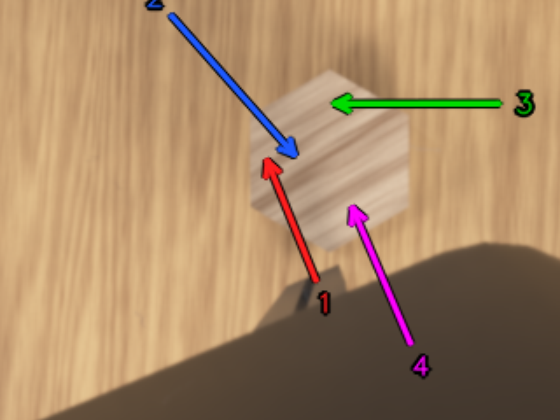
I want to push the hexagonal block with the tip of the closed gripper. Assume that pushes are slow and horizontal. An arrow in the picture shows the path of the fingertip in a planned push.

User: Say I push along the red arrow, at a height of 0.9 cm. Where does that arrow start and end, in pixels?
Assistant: From (316, 280) to (267, 161)

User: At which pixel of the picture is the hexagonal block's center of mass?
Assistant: (331, 159)

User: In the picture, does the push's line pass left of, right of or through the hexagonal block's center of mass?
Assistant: Left of it

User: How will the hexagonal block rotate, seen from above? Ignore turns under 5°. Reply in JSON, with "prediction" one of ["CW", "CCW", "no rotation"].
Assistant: {"prediction": "CW"}
